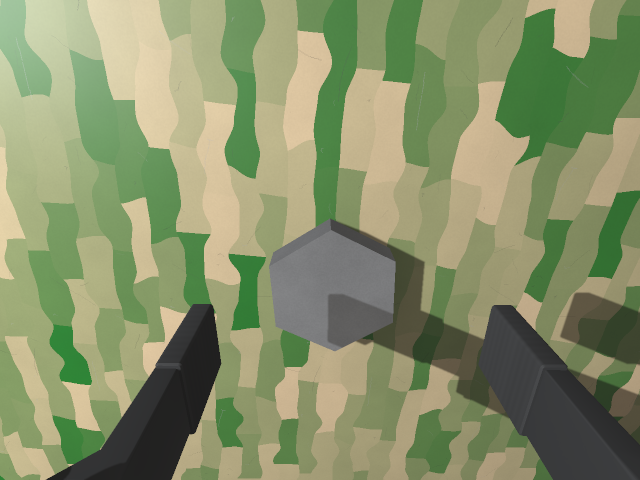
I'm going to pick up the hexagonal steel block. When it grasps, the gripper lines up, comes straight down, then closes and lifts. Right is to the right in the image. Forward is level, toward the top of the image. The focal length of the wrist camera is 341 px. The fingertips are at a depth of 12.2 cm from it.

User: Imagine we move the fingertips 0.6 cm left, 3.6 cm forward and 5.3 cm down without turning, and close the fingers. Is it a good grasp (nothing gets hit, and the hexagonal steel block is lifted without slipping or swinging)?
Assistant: No

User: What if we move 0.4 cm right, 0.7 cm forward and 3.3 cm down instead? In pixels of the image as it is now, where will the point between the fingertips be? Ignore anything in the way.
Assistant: (354, 273)

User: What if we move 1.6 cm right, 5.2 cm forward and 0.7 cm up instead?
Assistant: (417, 199)

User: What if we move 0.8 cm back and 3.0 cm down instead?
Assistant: (344, 306)

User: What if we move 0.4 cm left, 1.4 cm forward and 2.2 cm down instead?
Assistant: (338, 272)

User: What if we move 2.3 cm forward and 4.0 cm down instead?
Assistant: (345, 233)

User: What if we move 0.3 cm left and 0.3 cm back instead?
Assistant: (341, 343)

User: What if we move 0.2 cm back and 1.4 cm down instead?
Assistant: (347, 317)

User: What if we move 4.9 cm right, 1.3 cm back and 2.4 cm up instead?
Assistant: (513, 421)
